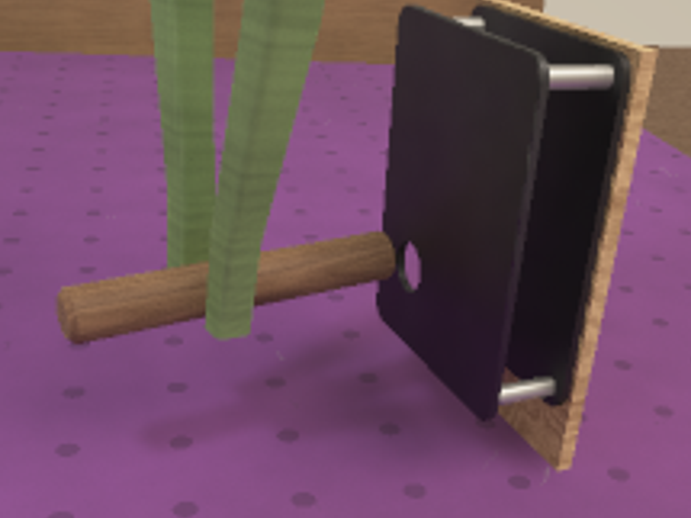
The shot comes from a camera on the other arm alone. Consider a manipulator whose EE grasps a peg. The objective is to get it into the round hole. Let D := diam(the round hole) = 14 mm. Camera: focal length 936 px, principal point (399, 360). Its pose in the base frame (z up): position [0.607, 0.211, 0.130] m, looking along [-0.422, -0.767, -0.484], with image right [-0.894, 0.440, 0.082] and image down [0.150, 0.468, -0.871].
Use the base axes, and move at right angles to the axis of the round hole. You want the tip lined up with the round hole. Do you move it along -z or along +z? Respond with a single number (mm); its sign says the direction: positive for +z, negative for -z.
-0.9
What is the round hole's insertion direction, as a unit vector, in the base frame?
[-1.00, 0.00, 0.00]
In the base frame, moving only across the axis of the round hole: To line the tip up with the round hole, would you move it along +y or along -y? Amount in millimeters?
+y, 7.8 mm
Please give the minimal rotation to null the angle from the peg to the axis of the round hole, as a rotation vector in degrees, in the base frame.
[0, -1, -8]
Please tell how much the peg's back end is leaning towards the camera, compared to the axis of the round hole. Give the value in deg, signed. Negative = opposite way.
6.5
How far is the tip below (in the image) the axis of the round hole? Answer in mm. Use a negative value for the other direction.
-4.2
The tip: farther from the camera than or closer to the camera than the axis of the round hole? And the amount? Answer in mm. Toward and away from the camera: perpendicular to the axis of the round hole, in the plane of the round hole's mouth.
farther, 6.7 mm
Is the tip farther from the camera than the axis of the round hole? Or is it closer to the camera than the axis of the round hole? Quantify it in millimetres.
farther, 6.7 mm
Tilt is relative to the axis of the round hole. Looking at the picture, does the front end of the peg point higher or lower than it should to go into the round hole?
higher
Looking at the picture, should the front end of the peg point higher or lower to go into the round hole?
lower
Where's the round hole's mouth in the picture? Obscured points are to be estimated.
(408, 266)
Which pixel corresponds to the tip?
(386, 254)
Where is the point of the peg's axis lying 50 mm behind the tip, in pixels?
(221, 286)
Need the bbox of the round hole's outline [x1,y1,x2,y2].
[397, 241, 419, 291]
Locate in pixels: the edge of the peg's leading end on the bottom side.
(389, 272)
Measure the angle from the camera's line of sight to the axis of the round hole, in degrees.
63.7 deg
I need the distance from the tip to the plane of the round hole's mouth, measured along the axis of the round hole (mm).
3.0 mm
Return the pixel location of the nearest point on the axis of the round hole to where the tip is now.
(398, 267)
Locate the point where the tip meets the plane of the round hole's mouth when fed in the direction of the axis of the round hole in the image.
(396, 253)
